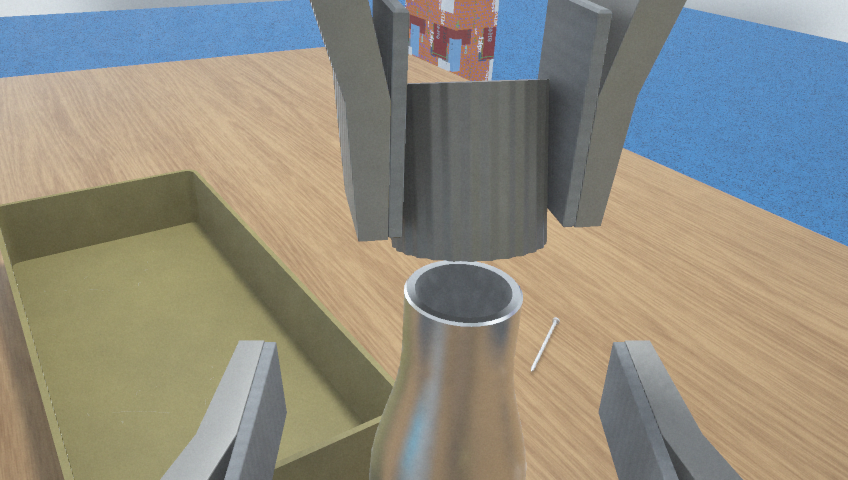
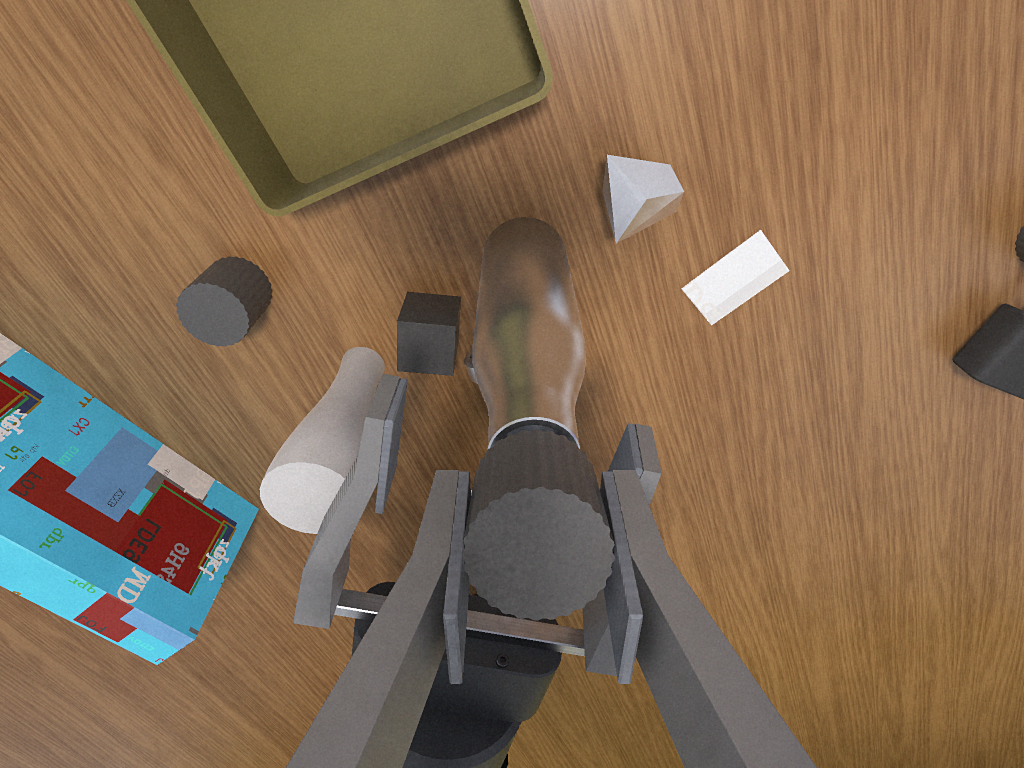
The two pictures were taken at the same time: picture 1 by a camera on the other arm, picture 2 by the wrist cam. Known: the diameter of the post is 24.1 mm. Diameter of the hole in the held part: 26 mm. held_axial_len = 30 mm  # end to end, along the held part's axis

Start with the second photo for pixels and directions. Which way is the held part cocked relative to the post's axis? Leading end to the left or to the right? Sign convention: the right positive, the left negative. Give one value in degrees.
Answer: 0.0

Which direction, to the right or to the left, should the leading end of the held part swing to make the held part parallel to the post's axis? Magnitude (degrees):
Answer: 0.0°

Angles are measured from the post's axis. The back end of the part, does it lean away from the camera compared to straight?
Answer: No

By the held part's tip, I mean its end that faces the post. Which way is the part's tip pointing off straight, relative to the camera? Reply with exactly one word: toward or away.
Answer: away

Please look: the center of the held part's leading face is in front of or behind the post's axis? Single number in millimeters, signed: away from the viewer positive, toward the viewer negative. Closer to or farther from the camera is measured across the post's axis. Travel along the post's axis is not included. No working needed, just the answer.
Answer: 0
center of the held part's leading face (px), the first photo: (468, 241)
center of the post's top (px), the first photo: (463, 289)
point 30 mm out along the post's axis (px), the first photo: (476, 149)
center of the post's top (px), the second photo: (533, 455)
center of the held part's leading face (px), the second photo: (535, 486)
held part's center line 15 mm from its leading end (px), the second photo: (536, 517)
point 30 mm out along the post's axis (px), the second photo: (538, 544)
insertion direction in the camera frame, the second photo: [0.00, -0.54, 0.84]
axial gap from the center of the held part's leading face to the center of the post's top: 11 mm
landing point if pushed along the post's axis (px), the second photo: (533, 456)
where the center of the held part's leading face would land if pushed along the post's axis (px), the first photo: (463, 289)
